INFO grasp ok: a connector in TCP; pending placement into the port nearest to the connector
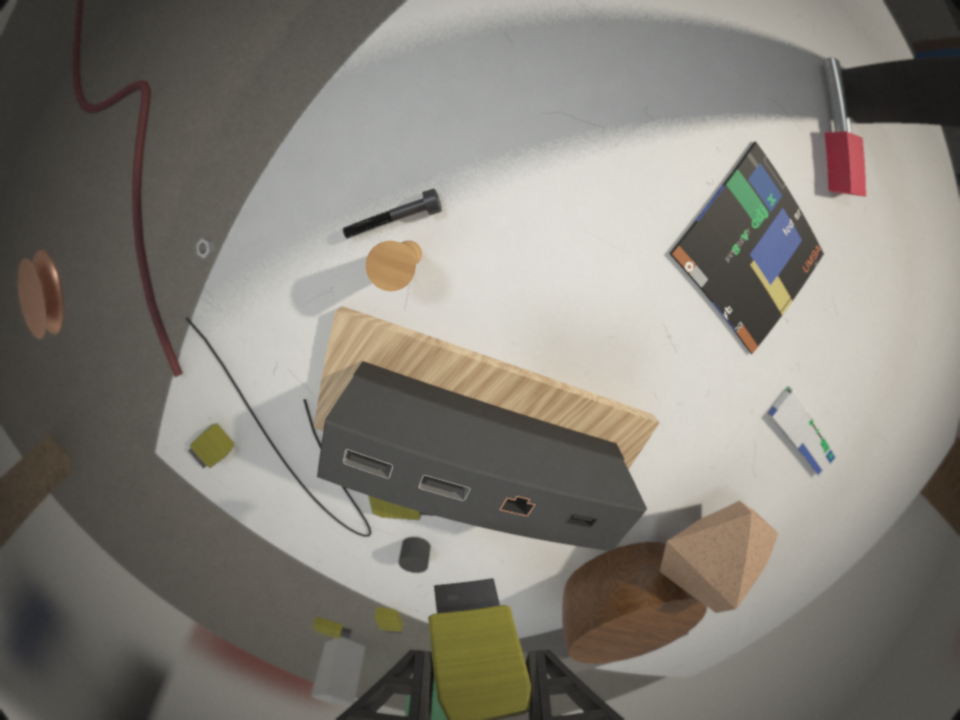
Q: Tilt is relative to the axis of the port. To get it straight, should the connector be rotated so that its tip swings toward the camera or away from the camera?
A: Away from the camera
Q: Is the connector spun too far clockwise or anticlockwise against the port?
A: anticlockwise
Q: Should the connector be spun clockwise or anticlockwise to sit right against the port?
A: clockwise
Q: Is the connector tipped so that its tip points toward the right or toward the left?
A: Its tip points toward the left.
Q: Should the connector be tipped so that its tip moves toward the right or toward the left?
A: Its tip should move toward the right.
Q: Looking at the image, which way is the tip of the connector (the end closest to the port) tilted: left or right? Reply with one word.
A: left
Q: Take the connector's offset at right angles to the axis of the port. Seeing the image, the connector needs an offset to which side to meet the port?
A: The left
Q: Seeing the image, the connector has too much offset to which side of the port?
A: The right
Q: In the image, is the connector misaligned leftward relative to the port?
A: No
